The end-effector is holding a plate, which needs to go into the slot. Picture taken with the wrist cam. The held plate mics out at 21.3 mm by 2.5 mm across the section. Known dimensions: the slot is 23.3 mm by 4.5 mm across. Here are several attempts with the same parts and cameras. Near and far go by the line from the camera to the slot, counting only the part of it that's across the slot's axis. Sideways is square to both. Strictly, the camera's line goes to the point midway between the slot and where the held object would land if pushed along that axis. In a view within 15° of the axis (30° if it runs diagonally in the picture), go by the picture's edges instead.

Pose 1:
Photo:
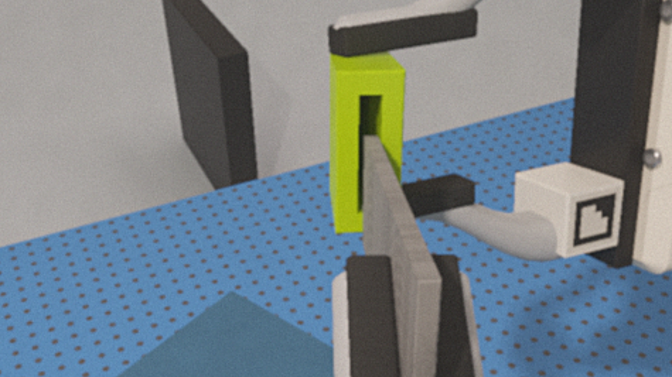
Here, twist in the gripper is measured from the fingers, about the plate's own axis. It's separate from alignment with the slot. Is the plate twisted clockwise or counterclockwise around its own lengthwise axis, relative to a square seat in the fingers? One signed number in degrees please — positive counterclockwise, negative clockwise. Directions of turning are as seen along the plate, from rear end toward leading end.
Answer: 0.0
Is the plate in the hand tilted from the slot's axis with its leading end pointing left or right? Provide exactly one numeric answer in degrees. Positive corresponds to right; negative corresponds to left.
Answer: 0.0
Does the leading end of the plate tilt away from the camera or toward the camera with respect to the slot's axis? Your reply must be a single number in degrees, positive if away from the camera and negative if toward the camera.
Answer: 0.0
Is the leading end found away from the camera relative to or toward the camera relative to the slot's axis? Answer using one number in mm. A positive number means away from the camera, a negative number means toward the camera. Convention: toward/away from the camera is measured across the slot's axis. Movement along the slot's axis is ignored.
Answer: 6

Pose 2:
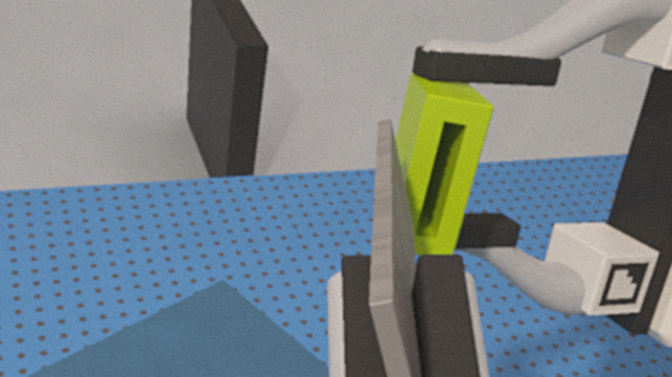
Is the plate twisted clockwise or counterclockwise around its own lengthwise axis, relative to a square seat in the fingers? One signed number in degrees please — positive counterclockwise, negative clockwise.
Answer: 14.0
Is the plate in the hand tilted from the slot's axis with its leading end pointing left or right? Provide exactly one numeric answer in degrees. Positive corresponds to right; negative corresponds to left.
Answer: 5.4
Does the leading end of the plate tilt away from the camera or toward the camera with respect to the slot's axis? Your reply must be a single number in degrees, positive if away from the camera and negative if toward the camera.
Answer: -2.7
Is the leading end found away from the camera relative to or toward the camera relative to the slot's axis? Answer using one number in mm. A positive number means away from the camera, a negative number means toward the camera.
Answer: -6

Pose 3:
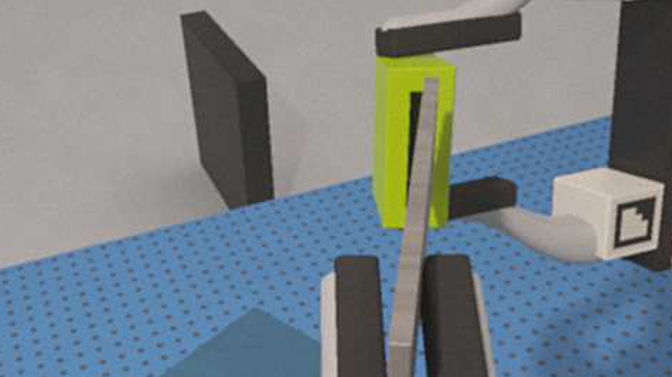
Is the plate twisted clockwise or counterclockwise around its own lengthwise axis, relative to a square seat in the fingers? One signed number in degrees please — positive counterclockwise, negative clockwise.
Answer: 2.1
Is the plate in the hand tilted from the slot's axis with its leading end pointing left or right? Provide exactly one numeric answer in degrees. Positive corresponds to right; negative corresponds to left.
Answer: 9.1
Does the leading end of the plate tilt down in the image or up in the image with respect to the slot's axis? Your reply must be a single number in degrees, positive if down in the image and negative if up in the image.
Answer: -16.6
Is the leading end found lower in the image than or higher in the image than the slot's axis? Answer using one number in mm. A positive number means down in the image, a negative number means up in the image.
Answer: -5

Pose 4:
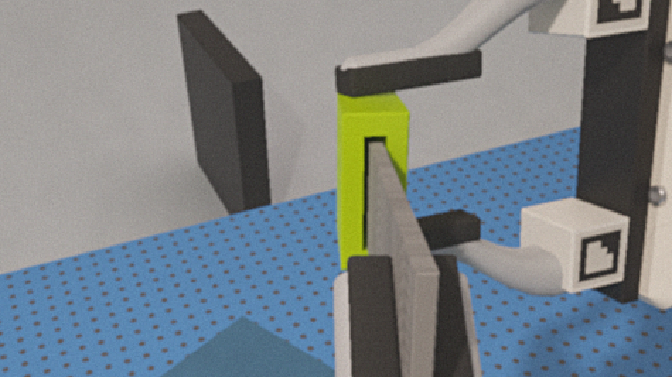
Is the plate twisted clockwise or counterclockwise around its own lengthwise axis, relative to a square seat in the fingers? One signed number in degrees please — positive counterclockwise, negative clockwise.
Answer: 0.0
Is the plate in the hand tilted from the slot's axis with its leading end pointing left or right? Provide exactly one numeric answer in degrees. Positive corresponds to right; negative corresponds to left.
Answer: 0.0
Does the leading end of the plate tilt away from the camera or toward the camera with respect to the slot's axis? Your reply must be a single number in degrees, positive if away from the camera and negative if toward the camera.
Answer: 0.0
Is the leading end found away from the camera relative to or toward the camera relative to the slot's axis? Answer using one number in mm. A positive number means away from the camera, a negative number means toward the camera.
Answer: 0

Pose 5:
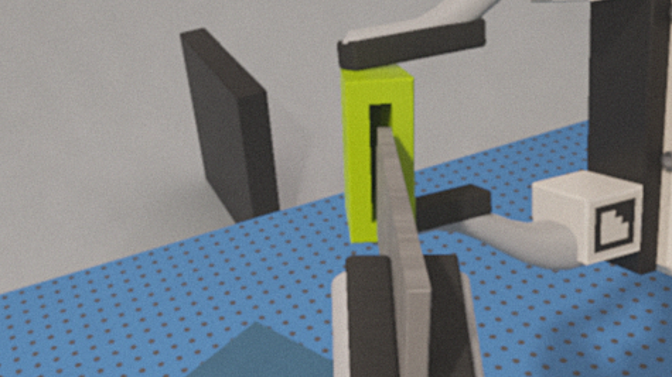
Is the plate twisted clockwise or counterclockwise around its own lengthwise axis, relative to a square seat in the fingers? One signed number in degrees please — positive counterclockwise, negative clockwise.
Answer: 1.5
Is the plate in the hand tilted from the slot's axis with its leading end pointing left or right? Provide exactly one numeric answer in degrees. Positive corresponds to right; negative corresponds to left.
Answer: 1.6
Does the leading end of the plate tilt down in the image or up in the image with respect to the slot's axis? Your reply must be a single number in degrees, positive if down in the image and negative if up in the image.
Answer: -4.8
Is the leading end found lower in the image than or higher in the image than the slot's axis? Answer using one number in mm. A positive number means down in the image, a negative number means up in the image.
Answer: 3

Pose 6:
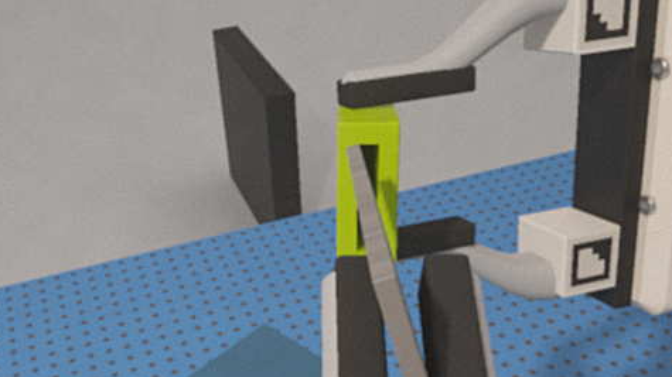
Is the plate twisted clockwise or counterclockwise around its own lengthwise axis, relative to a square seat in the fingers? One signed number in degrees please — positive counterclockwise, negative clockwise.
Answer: 17.8
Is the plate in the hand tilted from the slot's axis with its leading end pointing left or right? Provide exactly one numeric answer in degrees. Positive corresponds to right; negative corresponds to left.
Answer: -2.6
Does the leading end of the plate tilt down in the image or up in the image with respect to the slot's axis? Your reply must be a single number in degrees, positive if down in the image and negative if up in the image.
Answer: -1.0
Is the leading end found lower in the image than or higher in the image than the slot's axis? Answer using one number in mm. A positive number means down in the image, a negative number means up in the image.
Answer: -3

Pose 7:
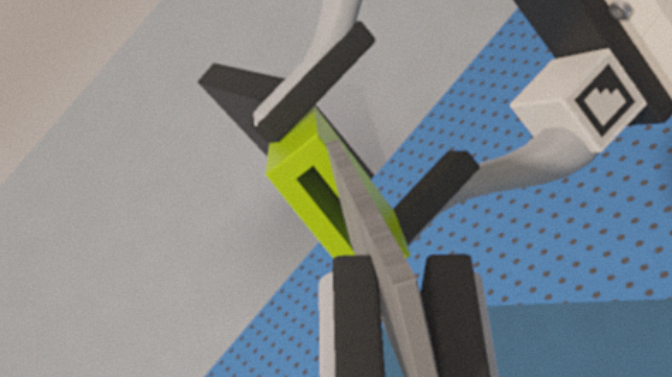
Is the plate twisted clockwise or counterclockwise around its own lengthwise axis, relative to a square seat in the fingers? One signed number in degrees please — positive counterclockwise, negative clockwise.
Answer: 14.1
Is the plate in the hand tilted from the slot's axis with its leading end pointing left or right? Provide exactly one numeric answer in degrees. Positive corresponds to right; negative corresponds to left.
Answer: -3.8
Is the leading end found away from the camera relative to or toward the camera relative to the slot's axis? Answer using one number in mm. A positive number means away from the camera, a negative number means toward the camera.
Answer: -5

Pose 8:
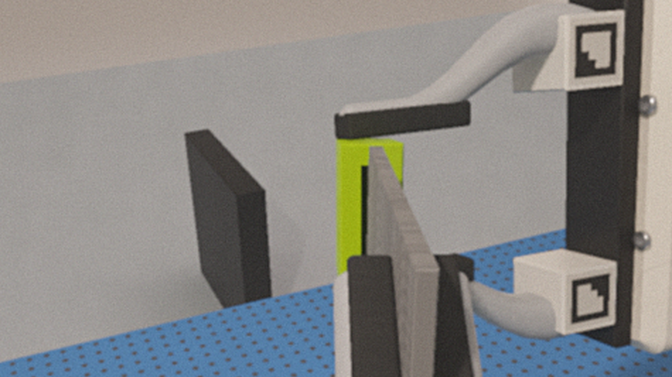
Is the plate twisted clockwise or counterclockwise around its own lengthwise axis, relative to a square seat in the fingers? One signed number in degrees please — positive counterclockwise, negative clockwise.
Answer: 0.0
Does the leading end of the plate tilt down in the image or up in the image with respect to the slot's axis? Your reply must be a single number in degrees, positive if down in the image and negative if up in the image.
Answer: -7.8
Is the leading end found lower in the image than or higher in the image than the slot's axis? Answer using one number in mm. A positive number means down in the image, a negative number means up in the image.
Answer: -5
